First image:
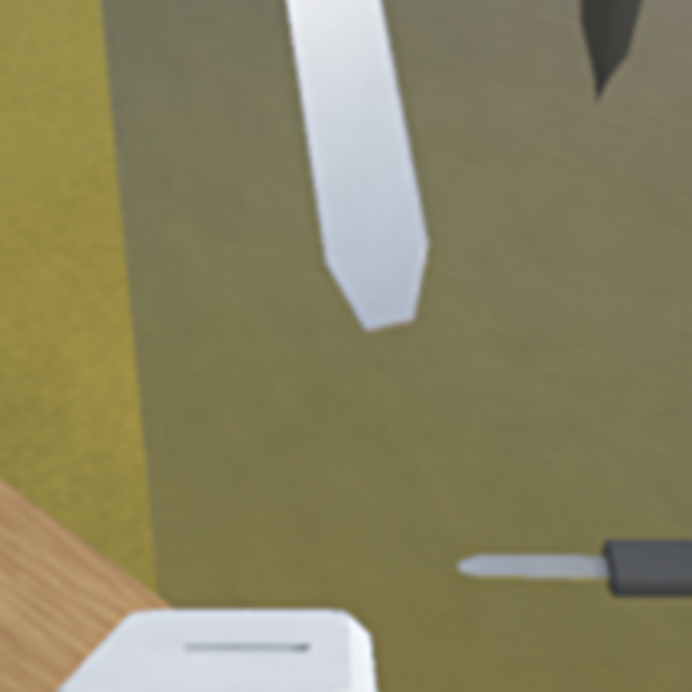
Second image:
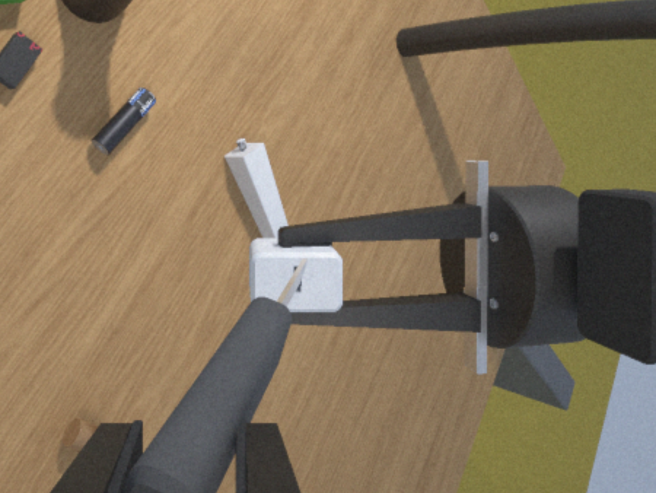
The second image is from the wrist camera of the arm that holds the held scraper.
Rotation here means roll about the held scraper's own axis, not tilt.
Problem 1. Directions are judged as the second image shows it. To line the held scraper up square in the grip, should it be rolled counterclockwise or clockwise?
Counterclockwise
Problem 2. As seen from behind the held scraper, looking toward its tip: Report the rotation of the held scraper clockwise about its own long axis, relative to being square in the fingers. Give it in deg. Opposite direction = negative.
15
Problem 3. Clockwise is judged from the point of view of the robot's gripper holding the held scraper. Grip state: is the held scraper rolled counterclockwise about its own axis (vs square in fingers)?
No
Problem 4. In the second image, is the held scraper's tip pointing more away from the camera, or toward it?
Away
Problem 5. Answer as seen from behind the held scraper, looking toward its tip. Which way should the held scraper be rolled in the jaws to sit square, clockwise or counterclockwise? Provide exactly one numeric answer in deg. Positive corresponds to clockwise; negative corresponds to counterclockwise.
-15
